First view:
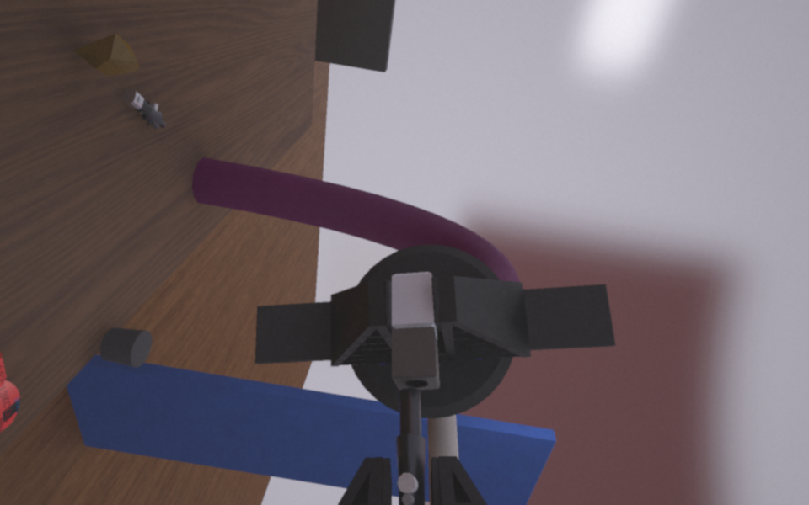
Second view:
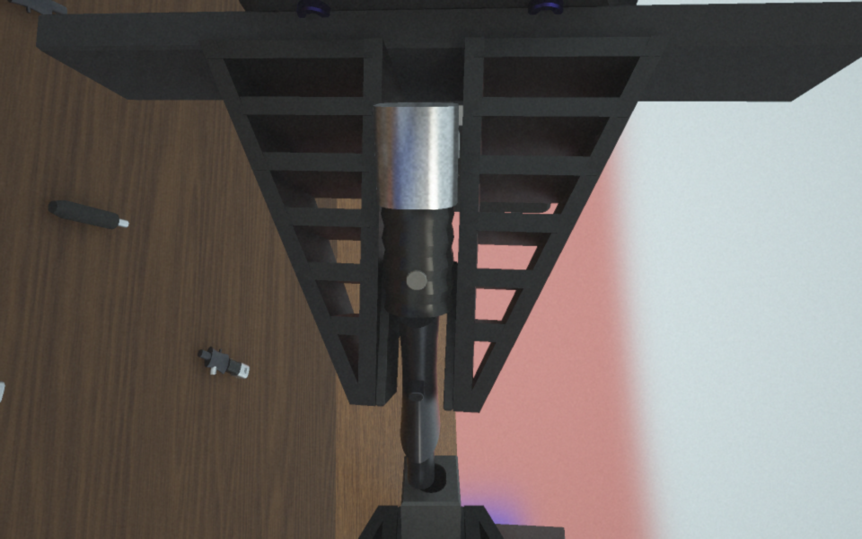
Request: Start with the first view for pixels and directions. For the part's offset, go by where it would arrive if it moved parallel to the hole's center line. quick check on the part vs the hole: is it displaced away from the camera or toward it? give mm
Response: away from the camera, 1 mm

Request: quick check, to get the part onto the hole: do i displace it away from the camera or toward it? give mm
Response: toward the camera, 1 mm

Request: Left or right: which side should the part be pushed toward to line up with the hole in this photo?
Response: right

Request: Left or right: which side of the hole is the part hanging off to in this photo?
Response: left
